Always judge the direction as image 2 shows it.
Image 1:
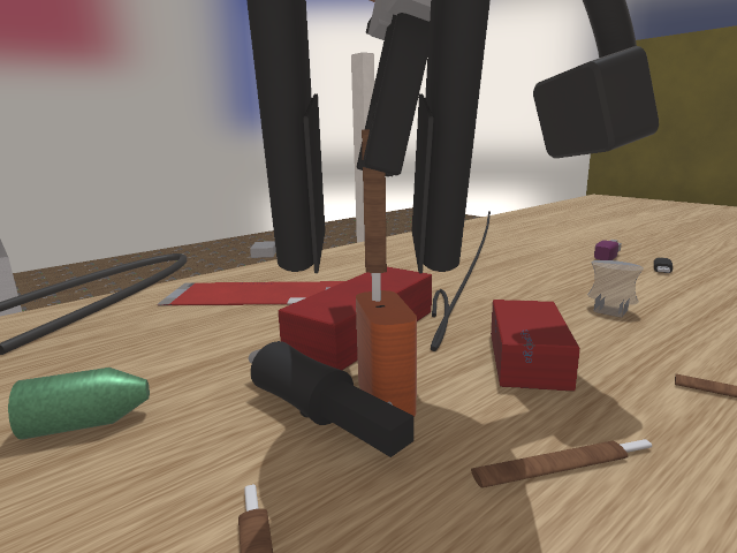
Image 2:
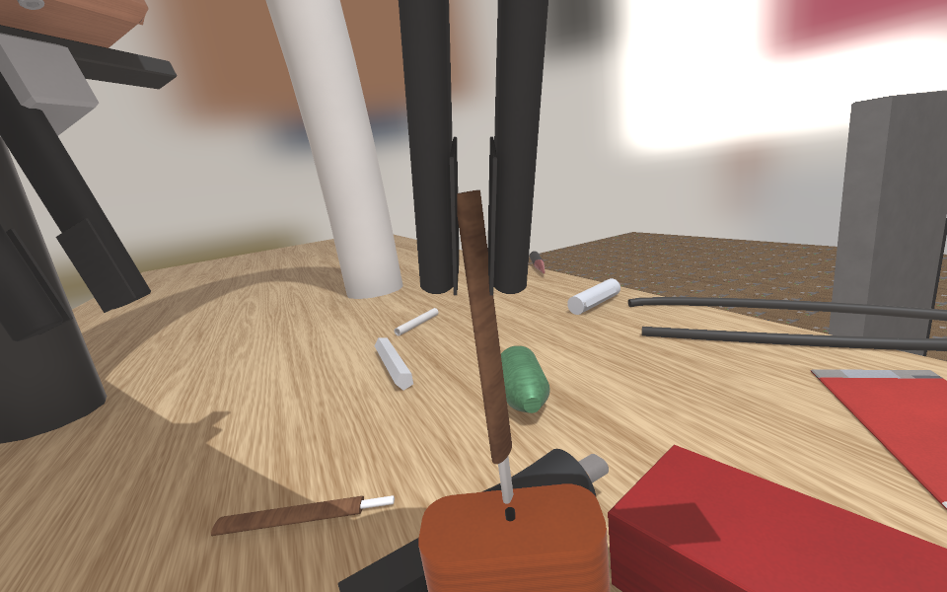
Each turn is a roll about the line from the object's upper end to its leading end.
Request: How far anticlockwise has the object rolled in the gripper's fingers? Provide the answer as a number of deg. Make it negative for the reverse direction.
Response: -22
